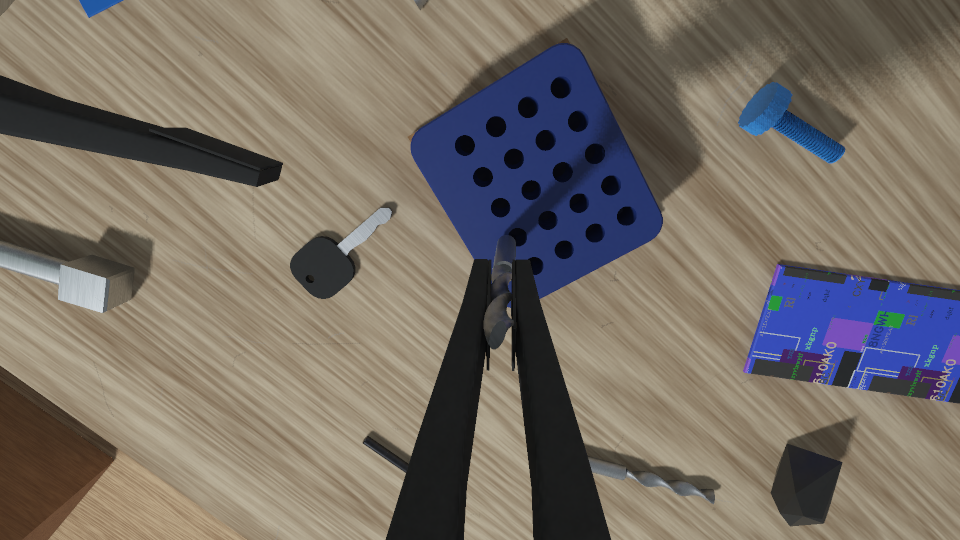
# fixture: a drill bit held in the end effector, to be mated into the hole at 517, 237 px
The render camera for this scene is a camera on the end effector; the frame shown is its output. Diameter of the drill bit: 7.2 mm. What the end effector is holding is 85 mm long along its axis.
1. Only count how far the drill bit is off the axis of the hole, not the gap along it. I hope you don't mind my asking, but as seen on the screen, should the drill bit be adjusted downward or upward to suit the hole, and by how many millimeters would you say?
Upward, 2 mm
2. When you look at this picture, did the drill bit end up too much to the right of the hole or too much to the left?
left
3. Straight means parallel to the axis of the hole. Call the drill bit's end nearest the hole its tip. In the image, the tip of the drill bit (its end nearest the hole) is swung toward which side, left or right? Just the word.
right
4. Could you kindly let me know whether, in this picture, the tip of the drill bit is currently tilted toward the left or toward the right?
The tip is tilted toward the right.
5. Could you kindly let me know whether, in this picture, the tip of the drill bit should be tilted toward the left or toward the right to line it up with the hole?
The tip should be tilted toward the left.
